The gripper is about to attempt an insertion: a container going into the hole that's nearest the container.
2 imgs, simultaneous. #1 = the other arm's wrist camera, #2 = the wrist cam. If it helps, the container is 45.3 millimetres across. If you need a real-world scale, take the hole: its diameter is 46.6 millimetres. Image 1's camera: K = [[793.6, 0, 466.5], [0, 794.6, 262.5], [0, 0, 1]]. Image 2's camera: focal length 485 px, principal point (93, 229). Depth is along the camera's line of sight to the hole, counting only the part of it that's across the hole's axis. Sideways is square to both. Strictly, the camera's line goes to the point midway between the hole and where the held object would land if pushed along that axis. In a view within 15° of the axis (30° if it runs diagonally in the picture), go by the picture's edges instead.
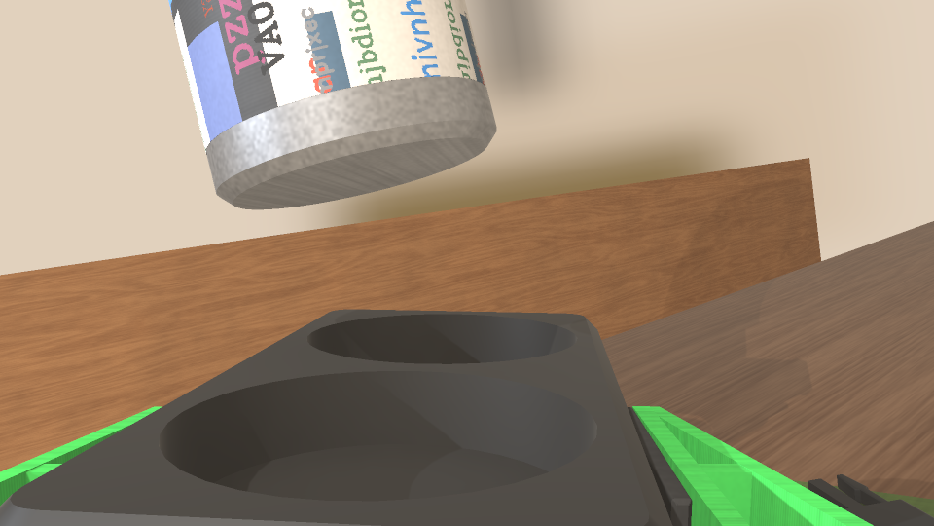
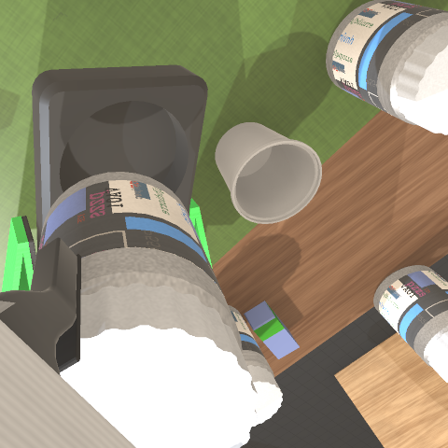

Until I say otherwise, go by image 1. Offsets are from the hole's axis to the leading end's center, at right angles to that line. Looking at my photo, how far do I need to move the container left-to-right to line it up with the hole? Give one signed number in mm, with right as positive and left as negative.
+13.2 mm
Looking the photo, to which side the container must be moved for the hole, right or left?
Right
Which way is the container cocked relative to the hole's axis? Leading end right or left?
right
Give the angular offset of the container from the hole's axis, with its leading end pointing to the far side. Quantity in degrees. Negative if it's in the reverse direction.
-8
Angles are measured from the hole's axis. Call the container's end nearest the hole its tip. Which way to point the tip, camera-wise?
Away from the camera.
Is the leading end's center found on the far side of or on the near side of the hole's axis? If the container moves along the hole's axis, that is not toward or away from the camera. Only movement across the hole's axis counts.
near side
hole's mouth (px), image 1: (442, 334)
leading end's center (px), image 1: (363, 176)
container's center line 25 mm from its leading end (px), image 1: (325, 25)
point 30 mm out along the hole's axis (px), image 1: (443, 161)
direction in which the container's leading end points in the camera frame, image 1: [0.24, 0.97, -0.02]
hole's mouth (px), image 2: (125, 167)
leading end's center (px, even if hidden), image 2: (116, 239)
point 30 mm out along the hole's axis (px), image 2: (159, 210)
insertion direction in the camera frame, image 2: [-0.27, -0.52, 0.81]
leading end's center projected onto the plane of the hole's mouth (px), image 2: (92, 197)
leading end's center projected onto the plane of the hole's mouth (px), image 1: (364, 344)
